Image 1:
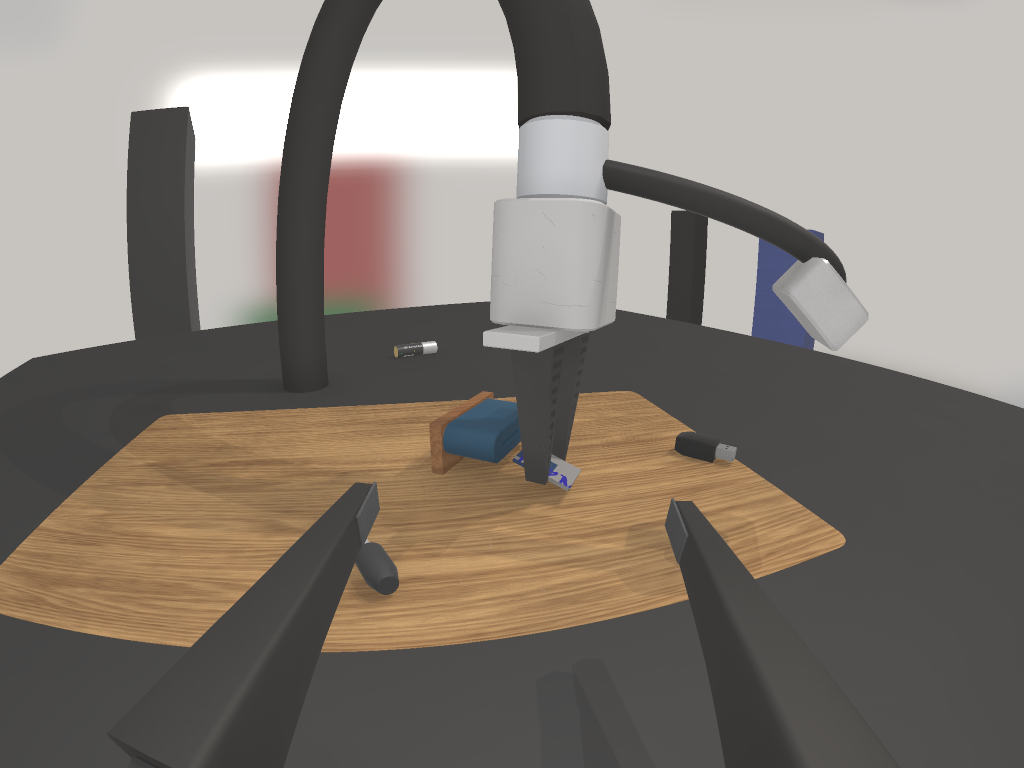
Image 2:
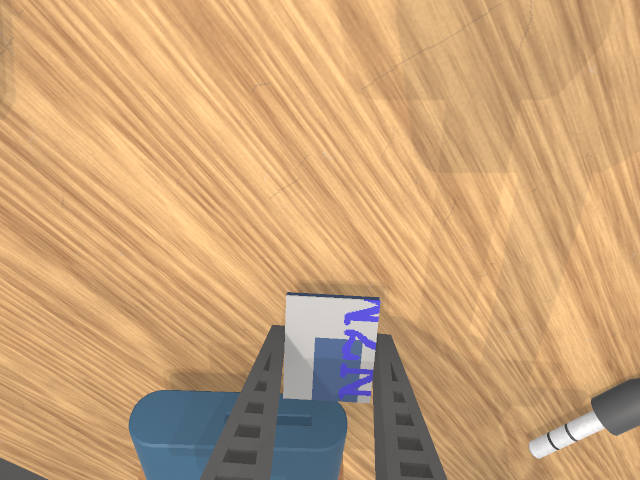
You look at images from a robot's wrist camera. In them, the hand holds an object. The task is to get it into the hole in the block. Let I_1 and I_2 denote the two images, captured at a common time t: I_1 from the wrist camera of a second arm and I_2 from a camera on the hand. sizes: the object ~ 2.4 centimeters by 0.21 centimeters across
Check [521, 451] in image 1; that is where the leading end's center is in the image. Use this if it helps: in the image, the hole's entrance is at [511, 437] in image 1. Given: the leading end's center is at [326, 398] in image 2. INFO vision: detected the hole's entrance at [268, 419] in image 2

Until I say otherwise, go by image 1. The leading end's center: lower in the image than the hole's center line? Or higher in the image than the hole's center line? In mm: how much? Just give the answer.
6.4 mm lower
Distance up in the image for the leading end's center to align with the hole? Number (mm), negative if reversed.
6.4
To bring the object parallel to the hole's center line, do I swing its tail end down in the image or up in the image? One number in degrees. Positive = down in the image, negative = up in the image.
-18
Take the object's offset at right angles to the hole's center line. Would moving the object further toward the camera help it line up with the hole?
No
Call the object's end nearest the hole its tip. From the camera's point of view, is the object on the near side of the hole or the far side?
The near side.
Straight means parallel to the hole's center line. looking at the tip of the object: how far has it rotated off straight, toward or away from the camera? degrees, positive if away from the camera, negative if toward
-9°
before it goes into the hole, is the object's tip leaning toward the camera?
yes
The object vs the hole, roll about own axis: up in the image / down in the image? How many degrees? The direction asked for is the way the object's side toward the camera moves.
3° up
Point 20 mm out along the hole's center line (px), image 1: [544, 443]
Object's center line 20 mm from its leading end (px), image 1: [554, 469]
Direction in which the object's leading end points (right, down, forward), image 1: [-0.86, -0.44, 0.25]
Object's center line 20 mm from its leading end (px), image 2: [330, 336]
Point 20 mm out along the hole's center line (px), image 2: [268, 380]
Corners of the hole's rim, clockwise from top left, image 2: [226, 413], [310, 416], [310, 424], [225, 422]
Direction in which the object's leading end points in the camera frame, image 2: [-0.05, 0.93, 0.36]
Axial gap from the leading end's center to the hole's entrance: 12.6 mm
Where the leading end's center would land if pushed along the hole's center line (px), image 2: [323, 422]
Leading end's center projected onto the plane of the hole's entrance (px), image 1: [499, 447]
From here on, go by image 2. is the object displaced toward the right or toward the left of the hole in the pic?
toward the right
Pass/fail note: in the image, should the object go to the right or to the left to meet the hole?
To the left
